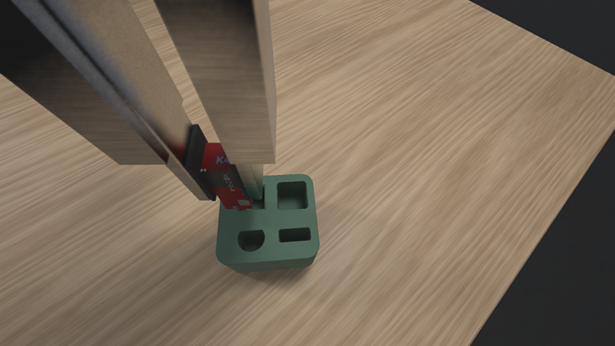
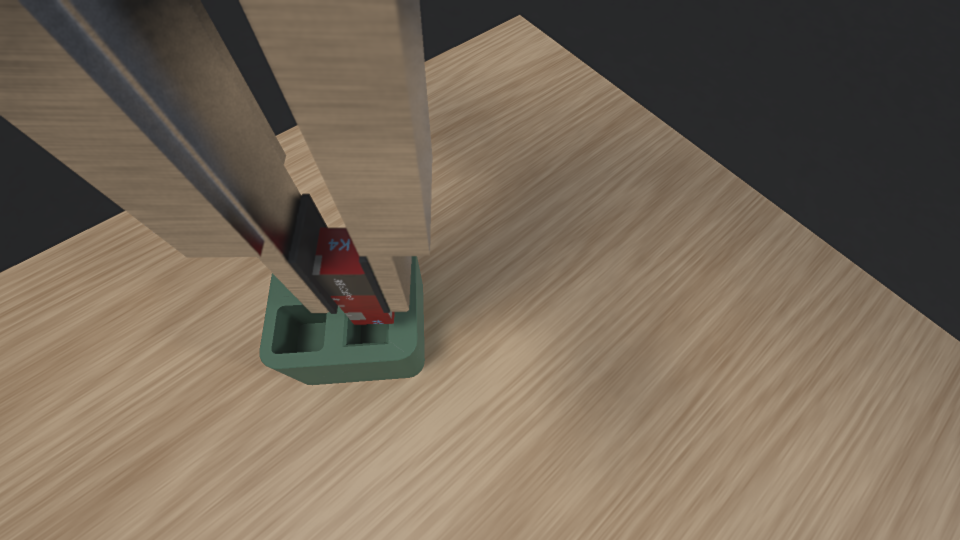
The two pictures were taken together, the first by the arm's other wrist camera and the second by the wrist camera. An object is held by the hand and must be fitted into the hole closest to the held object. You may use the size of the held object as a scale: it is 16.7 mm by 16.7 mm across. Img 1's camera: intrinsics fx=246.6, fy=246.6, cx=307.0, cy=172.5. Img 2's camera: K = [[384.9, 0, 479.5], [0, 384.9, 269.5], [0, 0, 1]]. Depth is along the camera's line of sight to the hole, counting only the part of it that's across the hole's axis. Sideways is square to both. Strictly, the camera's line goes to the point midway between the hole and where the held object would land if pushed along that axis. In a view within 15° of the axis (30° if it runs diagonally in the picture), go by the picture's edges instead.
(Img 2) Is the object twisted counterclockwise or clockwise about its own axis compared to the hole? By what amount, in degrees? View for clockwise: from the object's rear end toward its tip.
clockwise, 3 degrees

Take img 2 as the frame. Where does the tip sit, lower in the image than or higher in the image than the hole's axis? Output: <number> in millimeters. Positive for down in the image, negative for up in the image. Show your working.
Tip at [375, 305], hole at [366, 323]
Gap along the axis ≈ 11.6 mm
Pushed straight in, it lands at [380, 314]
Its miss has a component of 9.9 px up in the image
Scale that way ≈ 2.1 px/mm
Offset = 9.9 / 2.1 = 4.7 mm
So: -4.7
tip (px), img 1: [240, 197]
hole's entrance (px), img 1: [252, 197]
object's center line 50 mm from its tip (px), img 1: [221, 157]
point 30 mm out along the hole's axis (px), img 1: [244, 178]
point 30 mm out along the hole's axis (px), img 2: [349, 300]
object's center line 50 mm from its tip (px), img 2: [344, 252]
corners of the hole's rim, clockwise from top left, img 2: [347, 306], [386, 304], [385, 341], [345, 344]
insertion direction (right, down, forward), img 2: [-0.05, 0.43, 0.90]
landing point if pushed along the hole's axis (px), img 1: [243, 203]
